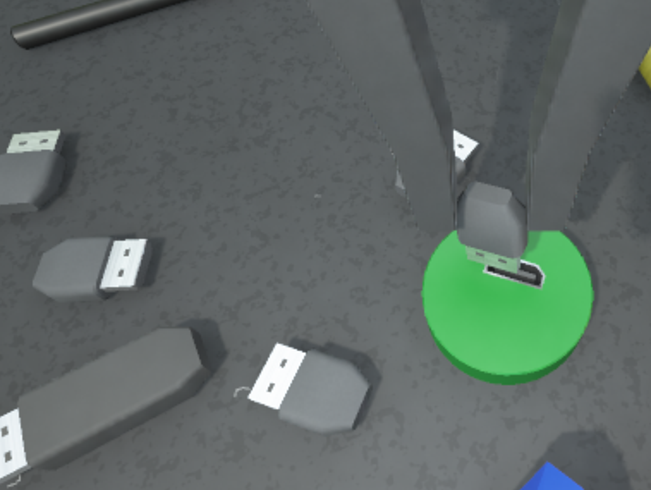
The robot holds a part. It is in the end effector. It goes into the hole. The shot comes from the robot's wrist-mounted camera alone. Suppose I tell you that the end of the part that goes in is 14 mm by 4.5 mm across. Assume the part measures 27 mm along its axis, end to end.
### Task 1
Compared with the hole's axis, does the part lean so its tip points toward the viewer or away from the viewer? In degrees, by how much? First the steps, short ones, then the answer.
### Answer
Tip at (495, 260)
20 mm back along its center line: (490, 212)
If it were straight, that would be at (496, 224)
The difference has a component of 12.5 px away from the viewer
At about 3.73 px/mm, that's 12.5 / 3.73 = 3.4 mm
Its top leans asin(3.4 / 20) = 10° that way, so its tip points toward the viewer
Final answer: 10° toward

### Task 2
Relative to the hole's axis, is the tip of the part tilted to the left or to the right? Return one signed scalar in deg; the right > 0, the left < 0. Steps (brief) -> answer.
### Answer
Tip at (495, 260)
20 mm back along its center line: (490, 212)
If it were straight, that would be at (496, 224)
The difference has a component of 7.6 px to the left
At about 4.24 px/mm, that's 7.6 / 4.24 = 1.8 mm
Its top leans asin(1.8 / 20) = 5° that way, so its tip points to the right
Final answer: 5

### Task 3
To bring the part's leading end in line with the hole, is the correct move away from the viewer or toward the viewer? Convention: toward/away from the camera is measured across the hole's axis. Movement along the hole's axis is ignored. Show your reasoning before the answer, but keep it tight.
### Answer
Tip at (495, 260), hole at (515, 270)
Gap along the axis ≈ 1.7 mm
Pushed straight in, it lands at (495, 262)
Its miss has a component of 5.4 px away from the viewer
Scale that way ≈ 3.46 px/mm
Offset = 5.4 / 3.46 = 1.6 mm
Final answer: Toward

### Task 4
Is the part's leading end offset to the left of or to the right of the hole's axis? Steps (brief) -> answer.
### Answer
Tip at (495, 260), hole at (515, 270)
Gap along the axis ≈ 1.7 mm
Pushed straight in, it lands at (495, 262)
Its miss has a component of 20.9 px to the left
Scale that way ≈ 3.75 px/mm
Offset = 20.9 / 3.75 = 5.6 mm
Final answer: Left

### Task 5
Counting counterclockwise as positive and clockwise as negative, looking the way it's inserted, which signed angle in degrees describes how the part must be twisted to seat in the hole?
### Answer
4°
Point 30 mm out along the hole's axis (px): (522, 215)
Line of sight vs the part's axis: 35°
